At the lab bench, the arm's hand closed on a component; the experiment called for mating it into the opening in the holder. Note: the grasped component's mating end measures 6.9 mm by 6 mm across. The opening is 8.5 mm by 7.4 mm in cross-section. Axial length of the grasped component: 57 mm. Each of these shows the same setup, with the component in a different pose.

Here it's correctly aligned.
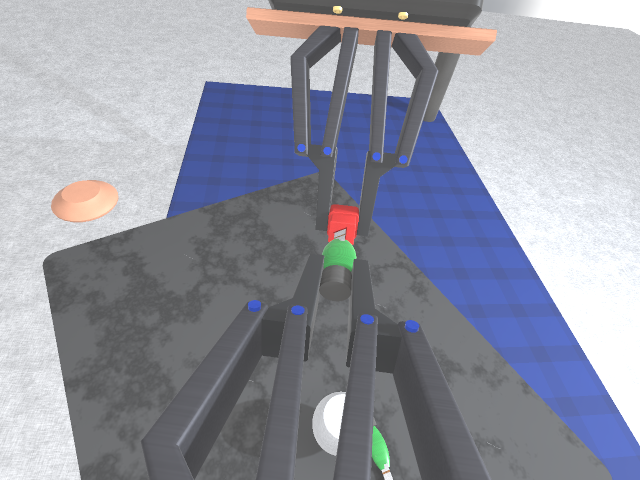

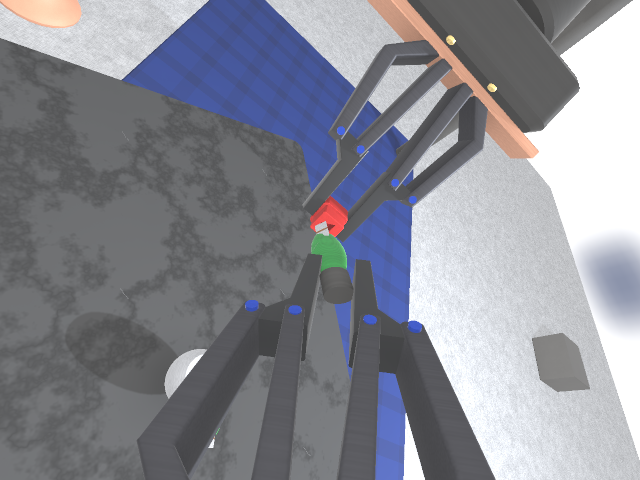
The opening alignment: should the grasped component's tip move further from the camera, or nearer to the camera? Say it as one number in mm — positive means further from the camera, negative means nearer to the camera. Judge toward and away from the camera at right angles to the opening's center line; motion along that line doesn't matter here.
0.8
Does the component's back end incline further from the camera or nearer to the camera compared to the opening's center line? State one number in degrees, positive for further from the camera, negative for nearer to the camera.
4
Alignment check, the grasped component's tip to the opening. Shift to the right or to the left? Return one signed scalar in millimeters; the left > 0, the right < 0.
-3.1
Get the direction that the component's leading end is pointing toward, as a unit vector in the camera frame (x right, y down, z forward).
[-0.13, -0.54, 0.83]
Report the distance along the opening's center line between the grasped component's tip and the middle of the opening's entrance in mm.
1.2 mm

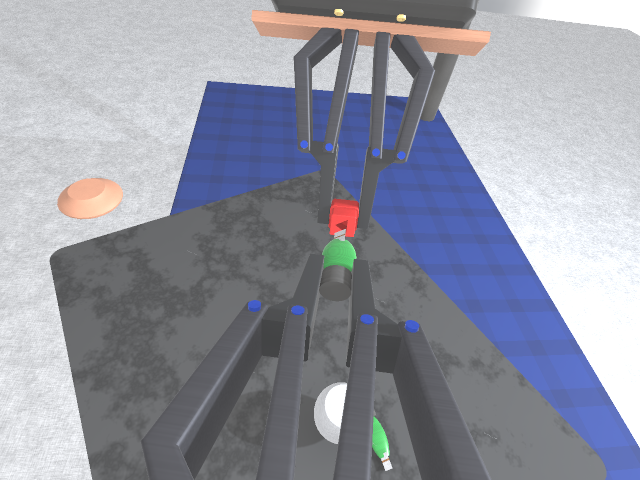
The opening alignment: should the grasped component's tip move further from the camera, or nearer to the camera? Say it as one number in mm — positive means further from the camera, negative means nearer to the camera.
-0.1
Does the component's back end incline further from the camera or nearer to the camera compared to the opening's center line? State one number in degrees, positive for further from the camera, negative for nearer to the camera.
0
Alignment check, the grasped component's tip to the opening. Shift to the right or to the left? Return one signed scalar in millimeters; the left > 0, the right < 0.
-0.1
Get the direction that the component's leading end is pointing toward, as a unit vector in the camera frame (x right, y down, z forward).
[0.11, -0.44, 0.89]
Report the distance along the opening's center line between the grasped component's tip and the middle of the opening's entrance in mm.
10.3 mm

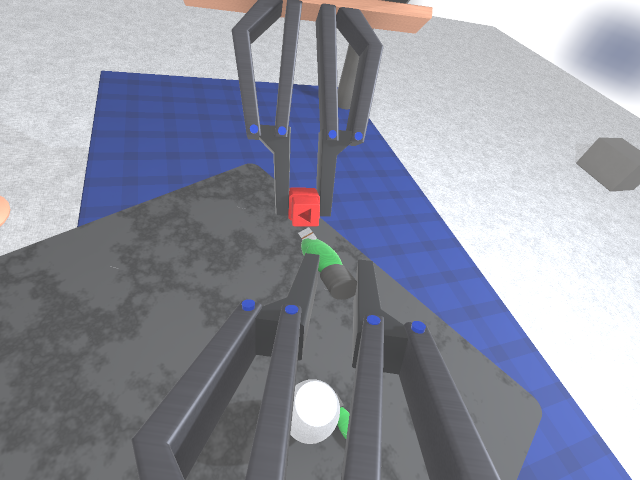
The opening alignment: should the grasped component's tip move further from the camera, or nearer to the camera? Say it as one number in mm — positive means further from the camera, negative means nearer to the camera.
-9.4
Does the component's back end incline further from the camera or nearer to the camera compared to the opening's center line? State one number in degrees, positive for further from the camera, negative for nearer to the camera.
3
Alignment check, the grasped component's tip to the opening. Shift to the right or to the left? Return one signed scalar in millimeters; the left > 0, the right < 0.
-3.3
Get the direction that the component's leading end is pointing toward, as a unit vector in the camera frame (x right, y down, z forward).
[-0.34, -0.44, 0.83]
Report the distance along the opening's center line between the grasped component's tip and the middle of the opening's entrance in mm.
0.9 mm

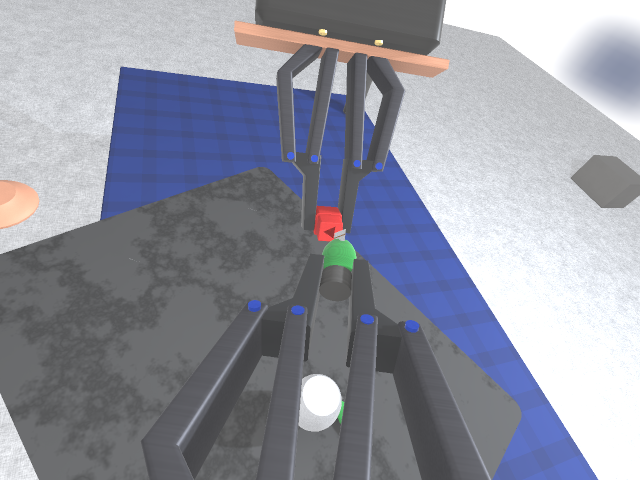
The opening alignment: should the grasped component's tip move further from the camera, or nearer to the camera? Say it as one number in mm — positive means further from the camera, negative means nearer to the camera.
9.2
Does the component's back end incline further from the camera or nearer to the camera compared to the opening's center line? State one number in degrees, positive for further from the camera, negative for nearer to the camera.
-7
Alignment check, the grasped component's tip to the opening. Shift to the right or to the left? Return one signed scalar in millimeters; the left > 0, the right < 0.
6.0
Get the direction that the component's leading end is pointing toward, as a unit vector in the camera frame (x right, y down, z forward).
[0.11, -0.44, 0.89]
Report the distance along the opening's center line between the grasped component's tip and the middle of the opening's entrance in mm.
23.1 mm

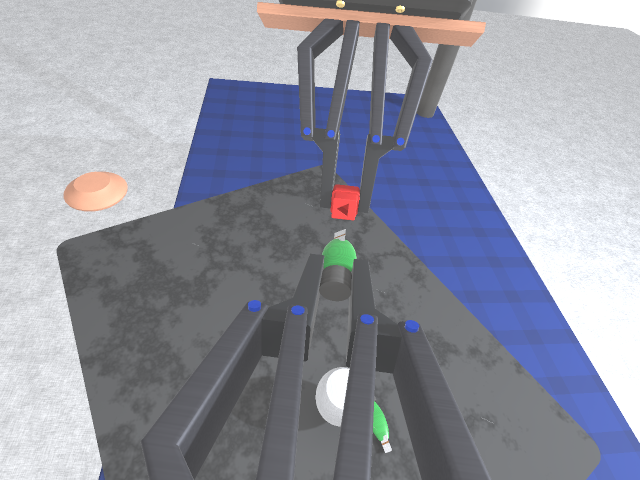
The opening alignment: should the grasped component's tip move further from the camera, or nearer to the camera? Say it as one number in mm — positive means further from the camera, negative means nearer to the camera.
-5.7
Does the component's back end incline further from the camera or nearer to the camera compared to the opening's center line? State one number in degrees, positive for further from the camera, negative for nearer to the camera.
0
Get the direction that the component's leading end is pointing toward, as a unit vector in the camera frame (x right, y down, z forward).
[0.11, -0.44, 0.89]
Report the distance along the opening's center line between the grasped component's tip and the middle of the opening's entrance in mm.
22.9 mm

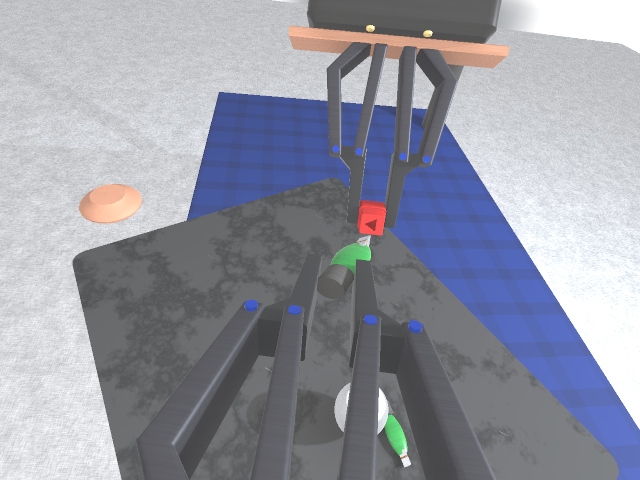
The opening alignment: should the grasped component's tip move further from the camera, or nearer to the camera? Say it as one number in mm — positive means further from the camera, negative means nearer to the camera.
2.3
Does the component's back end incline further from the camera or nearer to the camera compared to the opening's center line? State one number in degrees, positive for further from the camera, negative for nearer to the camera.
-4
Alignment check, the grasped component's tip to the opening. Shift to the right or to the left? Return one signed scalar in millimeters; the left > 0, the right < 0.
-3.8
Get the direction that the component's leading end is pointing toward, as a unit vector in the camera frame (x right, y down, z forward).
[0.39, -0.36, 0.85]
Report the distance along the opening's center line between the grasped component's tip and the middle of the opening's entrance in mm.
26.8 mm

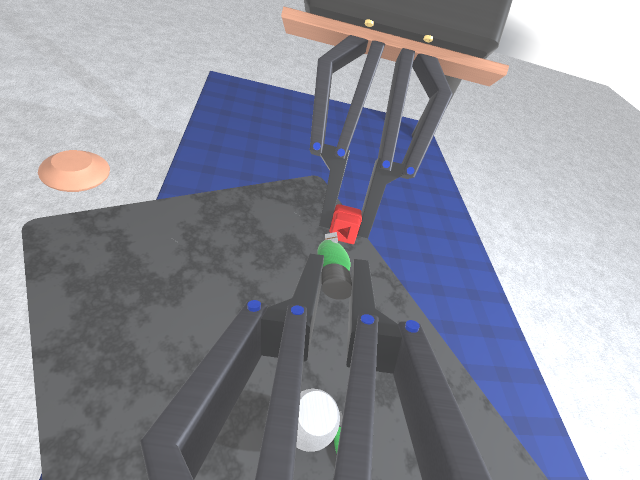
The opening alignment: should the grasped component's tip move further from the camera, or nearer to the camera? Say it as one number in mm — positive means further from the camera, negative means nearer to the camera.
0.6
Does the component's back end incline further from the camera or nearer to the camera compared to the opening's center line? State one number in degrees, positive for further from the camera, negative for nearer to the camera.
-1
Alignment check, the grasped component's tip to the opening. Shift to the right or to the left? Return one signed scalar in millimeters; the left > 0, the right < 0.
-7.5
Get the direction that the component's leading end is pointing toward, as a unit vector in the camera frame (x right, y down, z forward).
[-0.02, -0.40, 0.92]
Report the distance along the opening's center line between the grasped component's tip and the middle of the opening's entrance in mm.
9.7 mm
